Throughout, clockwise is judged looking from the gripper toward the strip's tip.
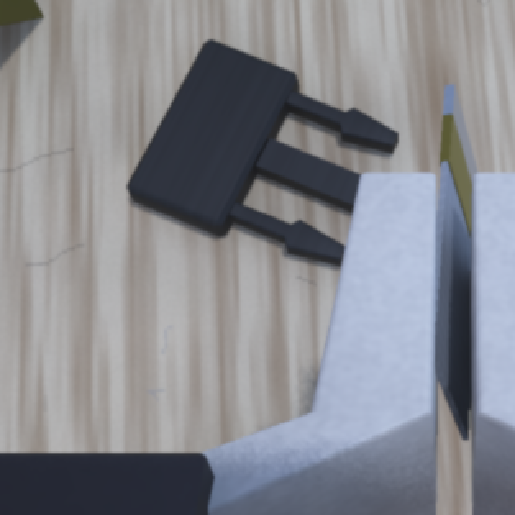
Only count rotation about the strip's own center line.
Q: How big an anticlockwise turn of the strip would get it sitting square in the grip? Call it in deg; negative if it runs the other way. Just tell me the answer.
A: -12
